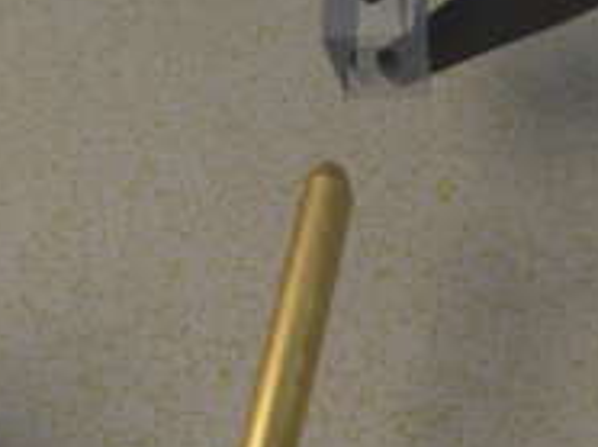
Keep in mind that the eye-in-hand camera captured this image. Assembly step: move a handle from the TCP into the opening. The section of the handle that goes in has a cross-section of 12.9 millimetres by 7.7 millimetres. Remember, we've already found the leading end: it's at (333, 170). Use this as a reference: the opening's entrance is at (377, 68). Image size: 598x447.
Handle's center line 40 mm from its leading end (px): (283, 386)
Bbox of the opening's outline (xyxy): [348, 46, 405, 89]
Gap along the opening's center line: 20.9 mm
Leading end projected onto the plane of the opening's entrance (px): (339, 75)
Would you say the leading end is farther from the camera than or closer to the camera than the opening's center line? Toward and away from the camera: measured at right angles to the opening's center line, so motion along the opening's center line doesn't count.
Farther
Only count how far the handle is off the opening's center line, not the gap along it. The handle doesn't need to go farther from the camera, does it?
No, it doesn't.
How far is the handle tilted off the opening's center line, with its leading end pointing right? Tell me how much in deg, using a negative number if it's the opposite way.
8.0
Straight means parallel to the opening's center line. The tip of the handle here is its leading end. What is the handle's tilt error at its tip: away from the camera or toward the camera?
The tip is off by 2.1° toward the camera.
